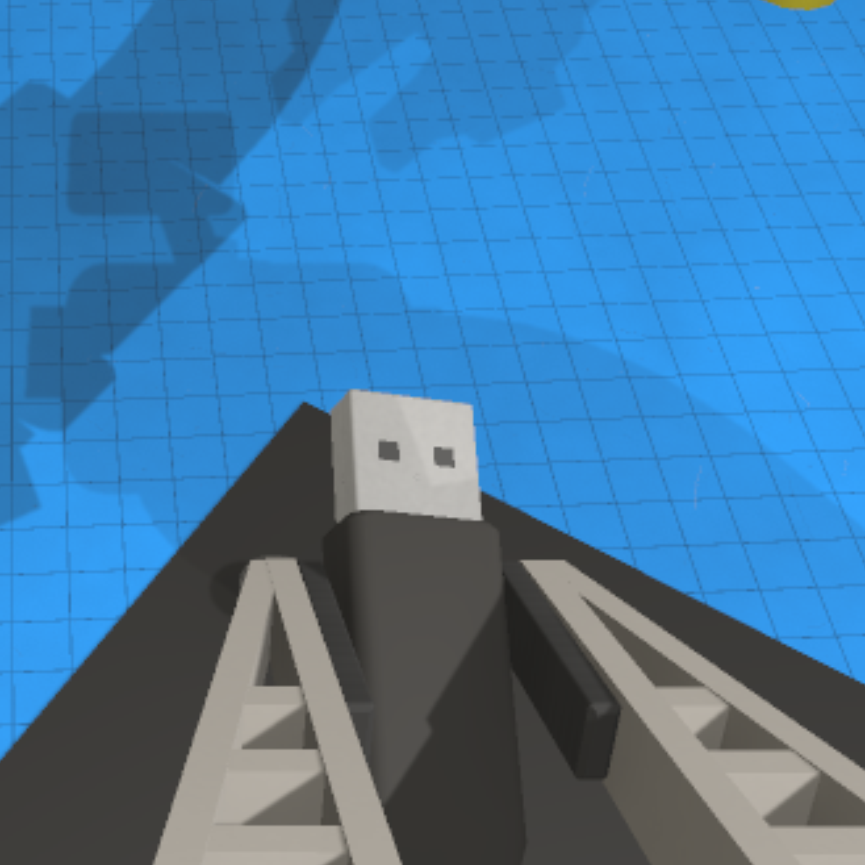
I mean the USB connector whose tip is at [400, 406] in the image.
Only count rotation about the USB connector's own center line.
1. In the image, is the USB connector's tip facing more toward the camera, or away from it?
away

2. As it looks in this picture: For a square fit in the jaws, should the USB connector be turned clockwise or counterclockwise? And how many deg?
counterclockwise, 14.3°
